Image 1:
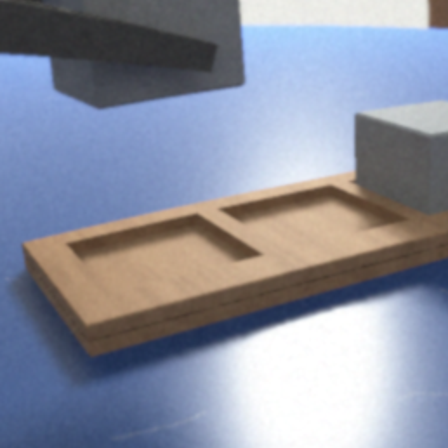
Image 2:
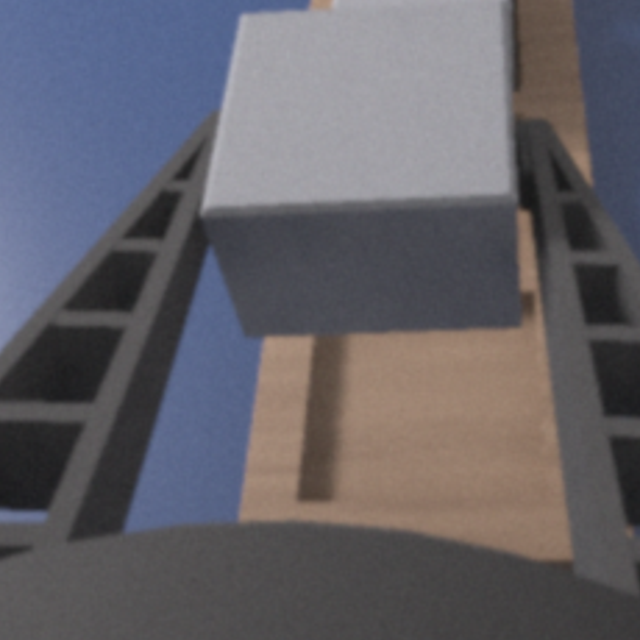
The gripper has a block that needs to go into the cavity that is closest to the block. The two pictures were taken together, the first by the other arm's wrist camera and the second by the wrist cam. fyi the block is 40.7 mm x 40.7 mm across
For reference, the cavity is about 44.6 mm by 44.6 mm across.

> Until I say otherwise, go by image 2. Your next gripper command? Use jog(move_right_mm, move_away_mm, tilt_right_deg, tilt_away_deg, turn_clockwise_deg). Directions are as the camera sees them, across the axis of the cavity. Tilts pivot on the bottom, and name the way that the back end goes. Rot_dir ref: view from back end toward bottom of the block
jog(1.3, -1.2, 0, 0, 0)
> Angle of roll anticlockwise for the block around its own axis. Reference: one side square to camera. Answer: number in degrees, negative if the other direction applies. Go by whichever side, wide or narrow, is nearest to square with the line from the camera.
-9.9
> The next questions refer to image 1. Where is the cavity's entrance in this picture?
x=159, y=248
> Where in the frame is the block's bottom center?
x=144, y=88
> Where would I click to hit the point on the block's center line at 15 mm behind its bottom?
x=139, y=34
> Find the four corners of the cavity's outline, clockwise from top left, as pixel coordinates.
x=65, y=243, x=197, y=212, x=264, y=255, x=112, y=293
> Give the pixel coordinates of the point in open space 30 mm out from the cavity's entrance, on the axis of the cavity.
x=149, y=148
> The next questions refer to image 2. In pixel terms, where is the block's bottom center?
x=388, y=229
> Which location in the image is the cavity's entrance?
x=423, y=389
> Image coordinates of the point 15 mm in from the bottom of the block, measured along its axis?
x=377, y=165
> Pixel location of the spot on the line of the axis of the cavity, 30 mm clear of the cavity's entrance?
x=407, y=296
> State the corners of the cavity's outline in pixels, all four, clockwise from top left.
x=317, y=298, x=535, y=290, x=547, y=496, x=295, y=502
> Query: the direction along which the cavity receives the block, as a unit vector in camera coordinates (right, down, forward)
[0.08, 0.67, 0.74]
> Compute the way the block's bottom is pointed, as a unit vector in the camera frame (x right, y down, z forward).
[0.08, 0.67, 0.74]
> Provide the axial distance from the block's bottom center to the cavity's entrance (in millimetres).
47
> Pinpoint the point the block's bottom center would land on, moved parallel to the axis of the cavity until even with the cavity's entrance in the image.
x=415, y=385
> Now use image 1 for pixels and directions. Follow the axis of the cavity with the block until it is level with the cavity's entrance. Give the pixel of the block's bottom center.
x=160, y=246
